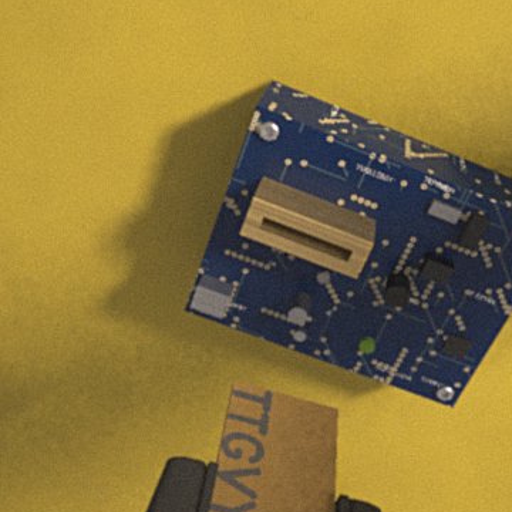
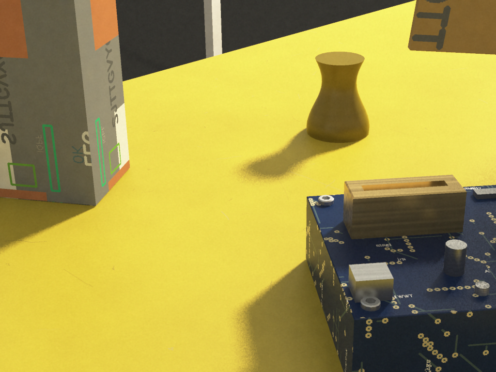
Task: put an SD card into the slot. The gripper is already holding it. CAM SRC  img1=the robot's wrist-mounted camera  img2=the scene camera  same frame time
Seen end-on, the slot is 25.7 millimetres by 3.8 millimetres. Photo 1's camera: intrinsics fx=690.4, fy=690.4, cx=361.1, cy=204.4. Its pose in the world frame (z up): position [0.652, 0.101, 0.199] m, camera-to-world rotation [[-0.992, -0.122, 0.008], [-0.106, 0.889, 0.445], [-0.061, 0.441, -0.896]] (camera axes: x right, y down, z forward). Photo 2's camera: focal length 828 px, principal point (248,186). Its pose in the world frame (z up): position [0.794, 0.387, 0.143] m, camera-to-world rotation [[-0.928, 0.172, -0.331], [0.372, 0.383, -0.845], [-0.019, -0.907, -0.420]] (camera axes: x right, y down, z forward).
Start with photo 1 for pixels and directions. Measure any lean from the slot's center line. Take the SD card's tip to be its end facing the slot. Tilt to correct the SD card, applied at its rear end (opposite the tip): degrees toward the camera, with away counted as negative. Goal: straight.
5°
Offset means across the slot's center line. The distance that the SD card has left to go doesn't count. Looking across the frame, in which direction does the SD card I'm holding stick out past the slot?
To the right.
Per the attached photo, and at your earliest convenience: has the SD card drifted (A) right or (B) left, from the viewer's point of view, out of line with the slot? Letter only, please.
A
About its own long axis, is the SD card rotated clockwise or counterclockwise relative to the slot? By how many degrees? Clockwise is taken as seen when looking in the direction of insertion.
0°
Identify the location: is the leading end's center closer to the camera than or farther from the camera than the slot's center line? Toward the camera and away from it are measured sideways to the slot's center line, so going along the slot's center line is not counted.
farther
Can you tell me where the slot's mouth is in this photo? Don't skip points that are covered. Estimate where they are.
(306,239)
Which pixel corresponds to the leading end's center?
(285,397)
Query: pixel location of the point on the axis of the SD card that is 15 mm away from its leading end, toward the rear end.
(279,454)
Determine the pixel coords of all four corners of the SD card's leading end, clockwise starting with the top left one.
(234,379), (338,408), (335,414), (232,386)
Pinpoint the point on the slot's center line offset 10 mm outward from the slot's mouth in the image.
(301,258)
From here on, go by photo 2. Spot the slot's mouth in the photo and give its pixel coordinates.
(404,185)
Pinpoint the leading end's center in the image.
(452,51)
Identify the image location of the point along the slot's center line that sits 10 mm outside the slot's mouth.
(406,154)
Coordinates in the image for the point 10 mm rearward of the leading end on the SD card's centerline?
(460,14)
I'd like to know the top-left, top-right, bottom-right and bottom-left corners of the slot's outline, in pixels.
(361,185), (444,180), (448,185), (364,190)
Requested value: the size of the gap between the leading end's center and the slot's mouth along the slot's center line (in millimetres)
44.8
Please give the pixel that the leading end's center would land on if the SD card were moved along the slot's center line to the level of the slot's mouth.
(439,203)
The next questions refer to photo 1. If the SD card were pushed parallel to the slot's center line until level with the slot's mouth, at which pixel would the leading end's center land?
(311,286)
